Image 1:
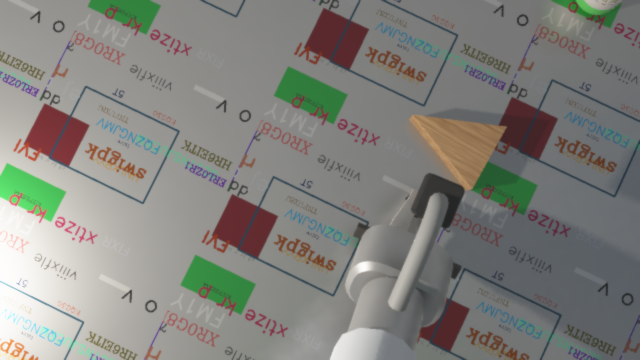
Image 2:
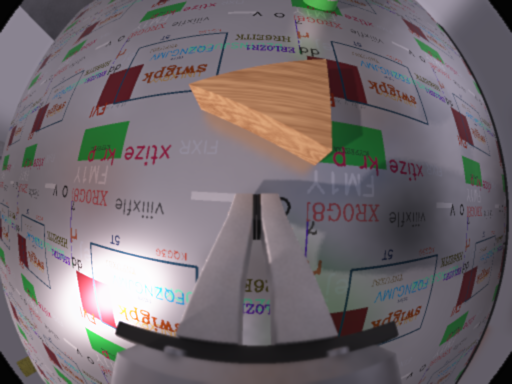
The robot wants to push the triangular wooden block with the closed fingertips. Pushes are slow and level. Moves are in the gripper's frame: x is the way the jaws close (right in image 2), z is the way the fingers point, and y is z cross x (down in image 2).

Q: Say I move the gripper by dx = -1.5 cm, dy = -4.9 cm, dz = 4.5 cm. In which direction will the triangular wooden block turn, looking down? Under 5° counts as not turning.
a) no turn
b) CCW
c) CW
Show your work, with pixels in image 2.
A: The push goes from (256, 204) to (232, 94).
In image 2, it goes mostly up.
The center of mass is at (279, 102). Projected to the push's height, it's at (278, 109).
The push's line passes left of the center of mass.
Pushing up, left of the center of mass, turns it clockwise.
Answer: c

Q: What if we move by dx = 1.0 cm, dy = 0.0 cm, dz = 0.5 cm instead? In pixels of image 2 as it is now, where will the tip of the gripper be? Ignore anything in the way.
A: (275, 198)

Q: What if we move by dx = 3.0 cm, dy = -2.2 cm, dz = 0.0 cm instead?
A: (322, 168)
